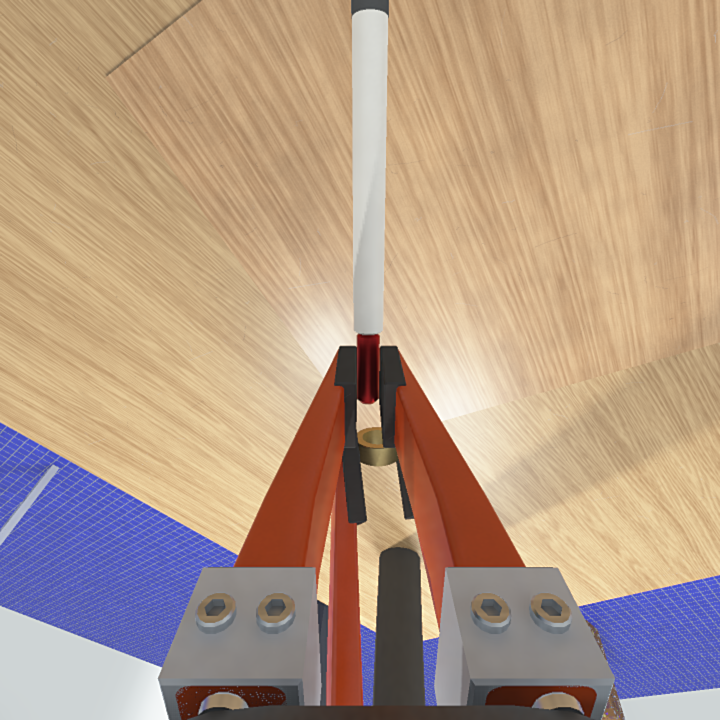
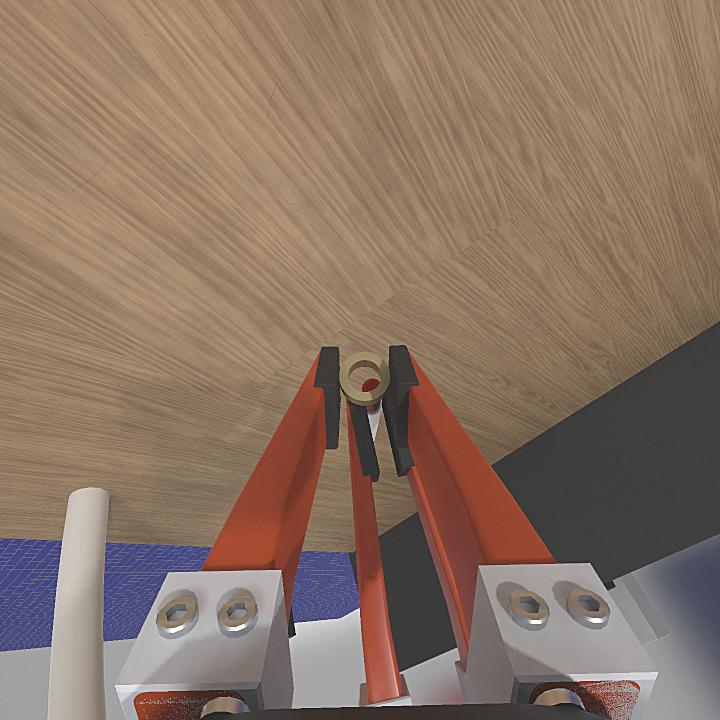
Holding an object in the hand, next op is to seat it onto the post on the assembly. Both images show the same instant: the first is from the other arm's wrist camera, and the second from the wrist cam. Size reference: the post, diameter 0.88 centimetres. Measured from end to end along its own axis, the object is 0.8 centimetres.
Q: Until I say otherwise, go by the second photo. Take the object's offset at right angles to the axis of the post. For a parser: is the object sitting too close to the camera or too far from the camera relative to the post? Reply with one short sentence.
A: It is too close to the camera.

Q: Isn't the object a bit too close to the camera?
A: Yes

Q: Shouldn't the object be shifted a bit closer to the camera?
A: No

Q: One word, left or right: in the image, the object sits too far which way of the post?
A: left
